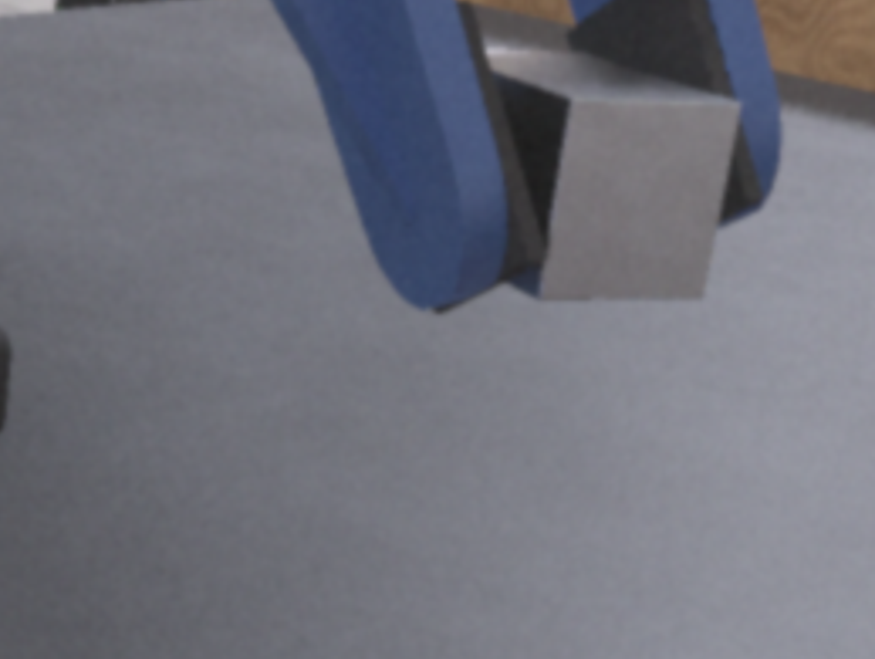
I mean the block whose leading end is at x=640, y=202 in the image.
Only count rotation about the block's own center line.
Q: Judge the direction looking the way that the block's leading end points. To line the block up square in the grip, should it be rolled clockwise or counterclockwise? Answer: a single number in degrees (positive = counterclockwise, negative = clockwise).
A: -13.8

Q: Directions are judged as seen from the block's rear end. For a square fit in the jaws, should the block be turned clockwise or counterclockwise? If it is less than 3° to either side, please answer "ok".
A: Clockwise
